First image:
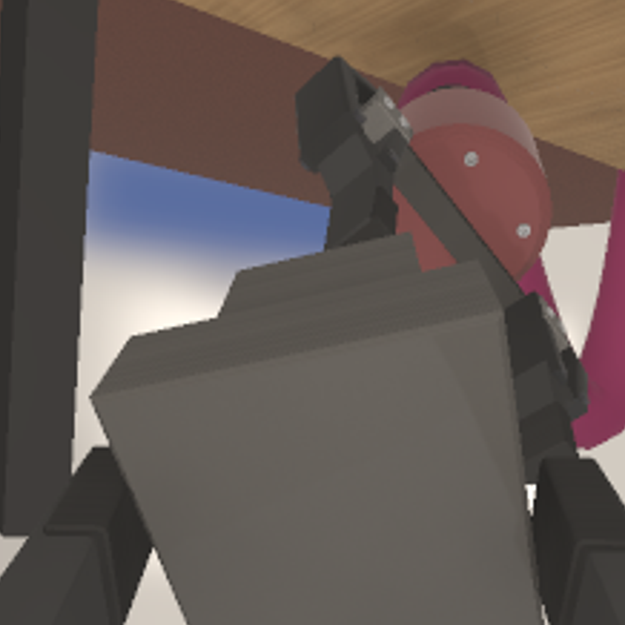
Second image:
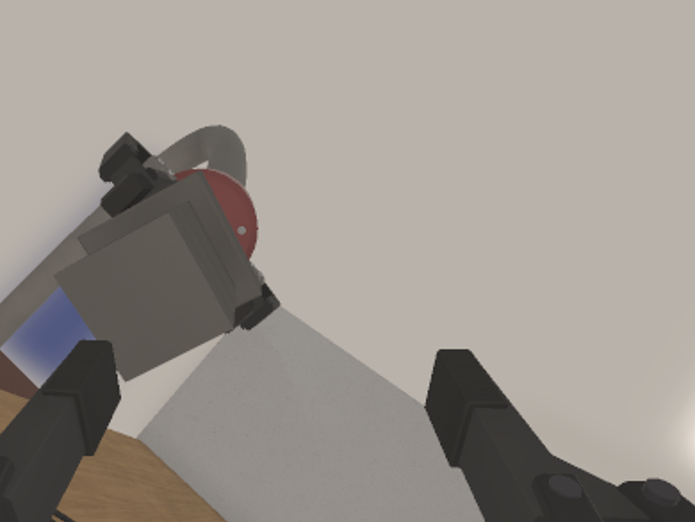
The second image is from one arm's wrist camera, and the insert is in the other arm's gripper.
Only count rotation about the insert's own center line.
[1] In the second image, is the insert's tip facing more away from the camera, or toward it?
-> Toward
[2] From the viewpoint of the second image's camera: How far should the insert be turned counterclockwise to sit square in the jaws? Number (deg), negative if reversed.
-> 14.1
